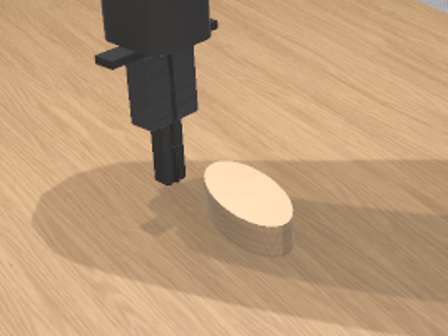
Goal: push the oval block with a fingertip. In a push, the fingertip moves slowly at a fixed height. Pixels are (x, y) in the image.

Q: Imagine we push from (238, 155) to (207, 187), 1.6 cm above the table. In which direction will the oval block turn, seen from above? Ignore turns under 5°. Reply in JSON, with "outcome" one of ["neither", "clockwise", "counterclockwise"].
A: {"outcome": "counterclockwise"}
